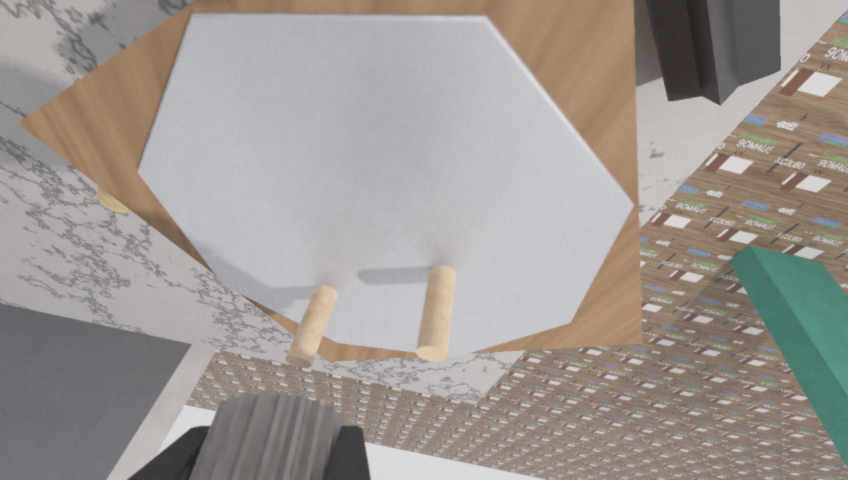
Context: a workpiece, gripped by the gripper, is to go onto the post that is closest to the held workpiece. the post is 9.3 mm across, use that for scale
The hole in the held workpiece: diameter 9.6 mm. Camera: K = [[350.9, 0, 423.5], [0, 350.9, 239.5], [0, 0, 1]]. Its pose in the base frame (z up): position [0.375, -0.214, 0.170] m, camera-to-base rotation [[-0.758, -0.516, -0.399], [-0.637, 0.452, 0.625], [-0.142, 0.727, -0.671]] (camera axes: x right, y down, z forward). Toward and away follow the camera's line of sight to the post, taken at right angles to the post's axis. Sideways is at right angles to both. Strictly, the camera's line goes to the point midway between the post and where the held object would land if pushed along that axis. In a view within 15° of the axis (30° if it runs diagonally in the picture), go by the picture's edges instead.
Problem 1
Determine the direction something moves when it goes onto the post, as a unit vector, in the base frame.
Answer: [0.00, 0.00, -1.00]

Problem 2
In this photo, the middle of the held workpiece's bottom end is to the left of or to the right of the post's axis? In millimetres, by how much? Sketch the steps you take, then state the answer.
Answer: Leading end at (283, 415), post at (298, 362)
Gap along the axis ≈ 16.8 mm
Pushed straight on, it lands at (303, 363)
Its miss has a component of 5.5 px to the right
Scale that way ≈ 2.94 px/mm
Offset = 5.5 / 2.94 = 1.9 mm
Answer: 1.9 mm right

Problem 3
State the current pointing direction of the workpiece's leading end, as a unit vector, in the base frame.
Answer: [0.08, 0.12, -0.99]

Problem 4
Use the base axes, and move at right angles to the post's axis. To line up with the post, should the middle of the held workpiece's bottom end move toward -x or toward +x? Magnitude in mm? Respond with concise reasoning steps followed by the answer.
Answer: Move to the right ≈ -1.9 mm, along [-0.95, -0.30, 0.00]
Move further from the camera ≈ -0.1 mm, along [-0.30, 0.95, 0.00]
x: -1.9 × -0.95 + -0.1 × -0.3 = 1.8 mm
Answer: 1.8 mm +x

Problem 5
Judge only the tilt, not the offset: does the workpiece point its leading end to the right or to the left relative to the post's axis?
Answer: Left

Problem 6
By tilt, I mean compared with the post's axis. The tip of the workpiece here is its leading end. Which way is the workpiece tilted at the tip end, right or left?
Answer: Left

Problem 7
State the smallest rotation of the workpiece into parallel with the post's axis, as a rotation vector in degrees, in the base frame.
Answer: [-7, 5, 0]

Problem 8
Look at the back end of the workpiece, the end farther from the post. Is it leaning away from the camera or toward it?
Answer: Toward it

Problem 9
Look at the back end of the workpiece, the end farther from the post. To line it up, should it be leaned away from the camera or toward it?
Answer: Away
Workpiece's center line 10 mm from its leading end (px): (274, 450)
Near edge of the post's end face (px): (300, 357)
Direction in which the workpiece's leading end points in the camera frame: [0.00, -0.71, 0.70]
